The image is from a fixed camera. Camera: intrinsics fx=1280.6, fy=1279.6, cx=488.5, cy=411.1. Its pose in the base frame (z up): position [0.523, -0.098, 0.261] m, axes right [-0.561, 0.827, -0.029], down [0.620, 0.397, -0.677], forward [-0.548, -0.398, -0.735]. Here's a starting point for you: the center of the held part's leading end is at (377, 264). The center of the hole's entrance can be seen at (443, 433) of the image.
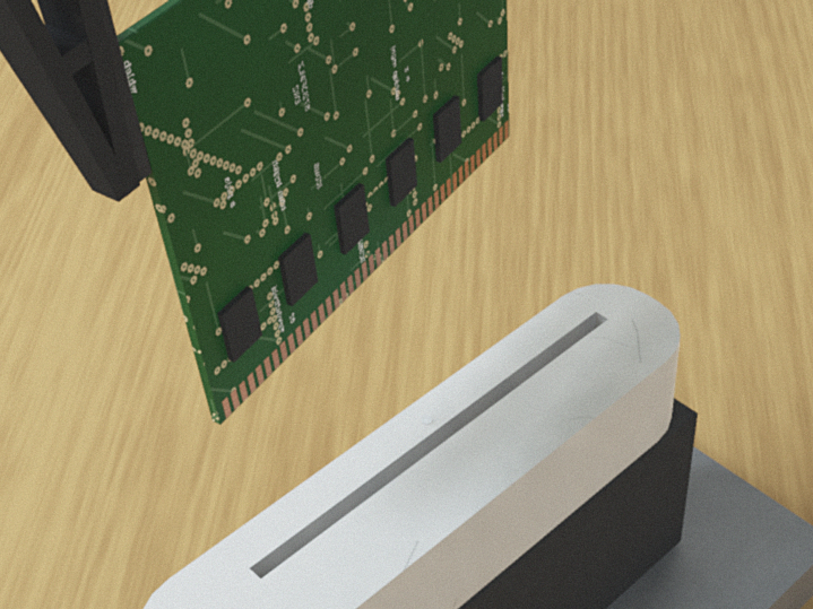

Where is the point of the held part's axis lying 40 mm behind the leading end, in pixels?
(352, 56)

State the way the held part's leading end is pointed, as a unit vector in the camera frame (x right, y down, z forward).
[0.03, 0.68, 0.73]

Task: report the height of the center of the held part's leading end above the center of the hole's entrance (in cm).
3.17 cm

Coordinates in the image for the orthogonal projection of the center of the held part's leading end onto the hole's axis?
(432, 305)

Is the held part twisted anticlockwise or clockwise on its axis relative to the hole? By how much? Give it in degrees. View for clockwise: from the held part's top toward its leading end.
anticlockwise, 13.8°

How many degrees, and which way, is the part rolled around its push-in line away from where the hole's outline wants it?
13.8° counterclockwise.

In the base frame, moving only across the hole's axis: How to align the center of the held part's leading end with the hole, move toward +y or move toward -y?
+y

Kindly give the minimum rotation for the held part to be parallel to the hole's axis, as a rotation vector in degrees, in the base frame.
[0, 0, 0]

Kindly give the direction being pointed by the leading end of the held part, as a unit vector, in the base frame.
[0.00, 0.00, -1.00]

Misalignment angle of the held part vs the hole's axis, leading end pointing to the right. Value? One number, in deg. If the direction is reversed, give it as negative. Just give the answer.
-0.2

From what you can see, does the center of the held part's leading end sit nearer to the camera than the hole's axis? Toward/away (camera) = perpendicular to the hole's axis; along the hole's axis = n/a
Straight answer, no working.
no

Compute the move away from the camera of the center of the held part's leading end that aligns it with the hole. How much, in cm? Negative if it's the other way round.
-1.17

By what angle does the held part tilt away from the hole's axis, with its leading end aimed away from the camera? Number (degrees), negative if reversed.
-0.2

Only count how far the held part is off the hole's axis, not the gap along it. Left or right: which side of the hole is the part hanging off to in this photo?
left

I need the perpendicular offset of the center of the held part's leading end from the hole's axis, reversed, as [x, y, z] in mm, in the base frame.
[3.3, 14.0, 0.0]
